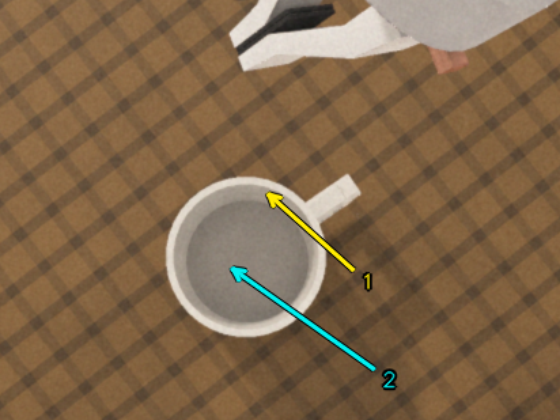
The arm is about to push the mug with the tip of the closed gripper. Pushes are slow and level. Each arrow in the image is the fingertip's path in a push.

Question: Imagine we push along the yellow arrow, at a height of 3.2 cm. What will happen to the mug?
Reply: It slides, and turns counterclockwise by about 45° (seen from above).
